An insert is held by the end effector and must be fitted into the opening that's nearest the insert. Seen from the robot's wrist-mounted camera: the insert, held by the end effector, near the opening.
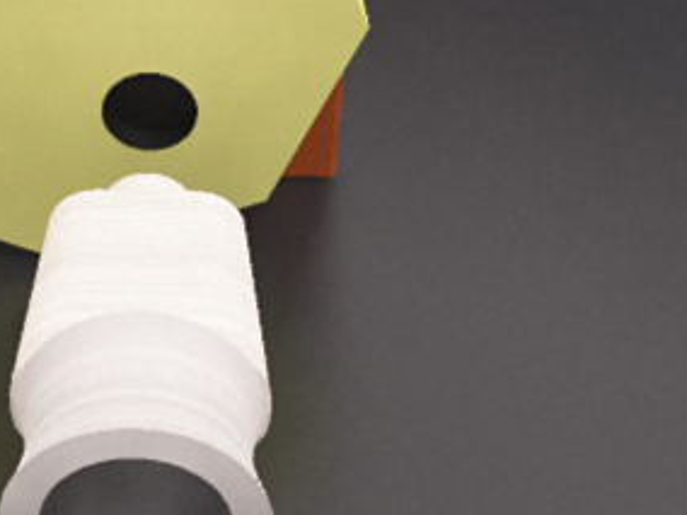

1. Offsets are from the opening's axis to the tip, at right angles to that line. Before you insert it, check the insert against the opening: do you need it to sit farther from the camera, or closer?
Closer
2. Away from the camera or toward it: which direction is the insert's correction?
Toward the camera.
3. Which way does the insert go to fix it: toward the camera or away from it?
Toward the camera, 6.3 mm.
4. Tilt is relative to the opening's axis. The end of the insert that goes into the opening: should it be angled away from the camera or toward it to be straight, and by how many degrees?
Toward the camera, 3°
